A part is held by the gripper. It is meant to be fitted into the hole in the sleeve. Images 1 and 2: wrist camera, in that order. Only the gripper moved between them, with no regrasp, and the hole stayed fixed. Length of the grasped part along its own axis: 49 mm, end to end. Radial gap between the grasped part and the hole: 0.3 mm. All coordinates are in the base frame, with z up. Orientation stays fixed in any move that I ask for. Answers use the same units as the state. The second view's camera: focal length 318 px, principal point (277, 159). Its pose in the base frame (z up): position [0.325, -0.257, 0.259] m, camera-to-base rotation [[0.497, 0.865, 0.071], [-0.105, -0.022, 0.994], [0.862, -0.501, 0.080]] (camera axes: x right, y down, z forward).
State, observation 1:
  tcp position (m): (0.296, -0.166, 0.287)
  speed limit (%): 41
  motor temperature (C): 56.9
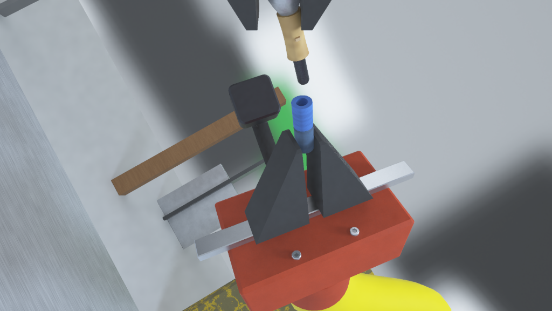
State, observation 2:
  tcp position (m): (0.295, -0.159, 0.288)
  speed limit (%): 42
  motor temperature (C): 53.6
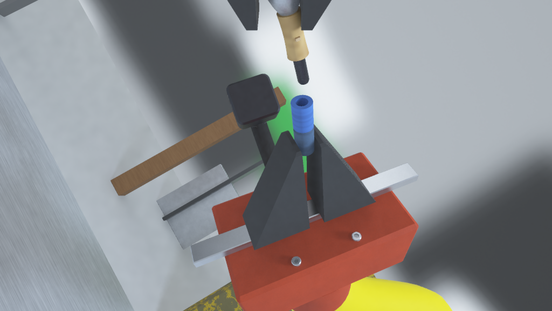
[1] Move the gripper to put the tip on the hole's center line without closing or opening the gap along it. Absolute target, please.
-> (0.296, -0.160, 0.286)
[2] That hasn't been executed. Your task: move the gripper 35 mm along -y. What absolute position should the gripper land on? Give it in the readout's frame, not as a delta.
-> (0.295, -0.194, 0.288)
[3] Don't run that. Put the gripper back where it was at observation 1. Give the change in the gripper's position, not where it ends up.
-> (0.001, -0.007, -0.001)
